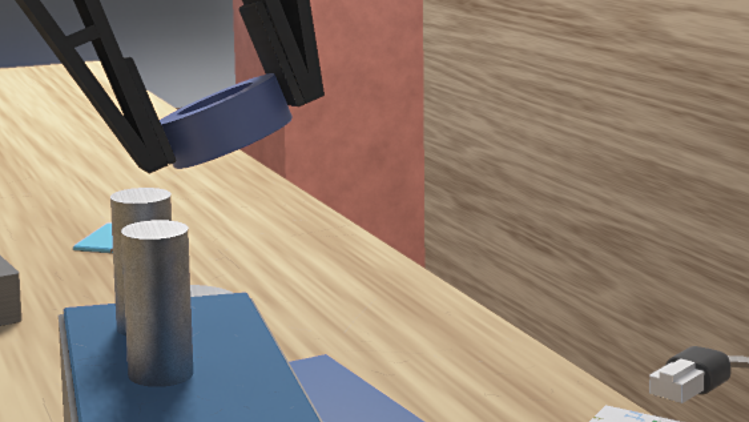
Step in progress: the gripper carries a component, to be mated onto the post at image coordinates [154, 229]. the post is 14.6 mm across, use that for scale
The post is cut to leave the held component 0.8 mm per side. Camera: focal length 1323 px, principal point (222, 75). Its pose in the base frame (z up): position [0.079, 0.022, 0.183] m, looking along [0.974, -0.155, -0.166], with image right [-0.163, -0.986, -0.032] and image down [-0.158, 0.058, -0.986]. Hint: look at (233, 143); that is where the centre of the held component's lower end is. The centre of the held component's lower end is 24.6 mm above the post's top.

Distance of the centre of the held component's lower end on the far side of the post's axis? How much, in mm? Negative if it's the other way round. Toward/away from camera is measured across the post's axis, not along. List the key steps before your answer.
Leading end at (233, 143), post at (154, 229)
Gap along the axis ≈ 24.6 mm
Pushed straight on, it lands at (237, 265)
Its miss has a component of 39.0 px towards the camera
Scale that way ≈ 1.41 px/mm
Offset = 39.0 / 1.41 = 27.7 mm
So: -27.7
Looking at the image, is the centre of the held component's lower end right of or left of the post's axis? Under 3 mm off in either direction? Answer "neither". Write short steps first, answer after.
Leading end at (233, 143), post at (154, 229)
Gap along the axis ≈ 24.6 mm
Pushed straight on, it lands at (237, 265)
Its miss has a component of 80.8 px right
Scale that way ≈ 4.82 px/mm
Offset = 80.8 / 4.82 = 16.8 mm
So: Right
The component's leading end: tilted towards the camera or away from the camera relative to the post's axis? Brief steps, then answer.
If it were straight, the component would be seen about 78° from end-on
It's seen about 83° from end-on
Its tail end leans 83 - 78 = 5° away from the camera, so its leading end points towards the camera
So: Towards
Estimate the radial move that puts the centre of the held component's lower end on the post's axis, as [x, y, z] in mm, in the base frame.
[29.6, 13.0, 0.0]
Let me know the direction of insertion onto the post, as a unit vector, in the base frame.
[0.00, 0.00, -1.00]
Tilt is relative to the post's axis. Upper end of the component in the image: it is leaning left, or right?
left
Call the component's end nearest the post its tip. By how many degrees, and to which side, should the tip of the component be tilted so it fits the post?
21° to the left
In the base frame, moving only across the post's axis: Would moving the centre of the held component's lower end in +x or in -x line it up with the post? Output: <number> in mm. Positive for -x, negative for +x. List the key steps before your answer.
Move right ≈ -16.8 mm, along [-0.13, -0.99, 0.00]
Move away from the camera ≈ 27.7 mm, along [0.99, -0.13, 0.00]
x: -16.8 × -0.13 + 27.7 × 0.99 = 29.6 mm
So: -29.6
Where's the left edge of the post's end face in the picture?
(121, 230)
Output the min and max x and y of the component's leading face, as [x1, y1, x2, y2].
[173, 117, 292, 169]
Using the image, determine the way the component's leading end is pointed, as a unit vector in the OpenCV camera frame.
[0.39, 0.92, 0.07]
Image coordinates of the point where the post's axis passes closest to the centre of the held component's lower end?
(150, 118)
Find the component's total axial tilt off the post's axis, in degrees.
22
